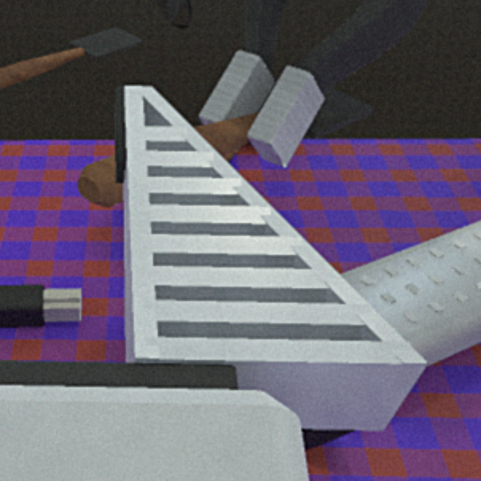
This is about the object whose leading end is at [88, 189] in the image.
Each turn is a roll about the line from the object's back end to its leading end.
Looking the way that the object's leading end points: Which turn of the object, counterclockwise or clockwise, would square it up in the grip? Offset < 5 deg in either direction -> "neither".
clockwise
